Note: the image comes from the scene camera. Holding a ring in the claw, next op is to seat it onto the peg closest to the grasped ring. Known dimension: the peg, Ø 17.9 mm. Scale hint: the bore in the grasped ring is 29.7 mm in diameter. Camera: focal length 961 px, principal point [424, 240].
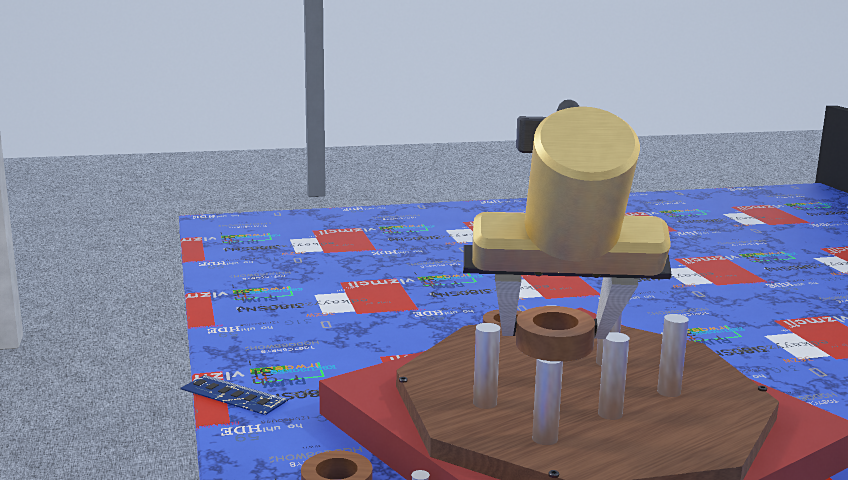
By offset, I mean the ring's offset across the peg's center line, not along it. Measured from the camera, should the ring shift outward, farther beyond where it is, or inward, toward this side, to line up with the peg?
Outward
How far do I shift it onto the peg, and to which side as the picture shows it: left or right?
2.5 mm to the left
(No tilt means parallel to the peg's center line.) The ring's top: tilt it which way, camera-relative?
Away from the camera.
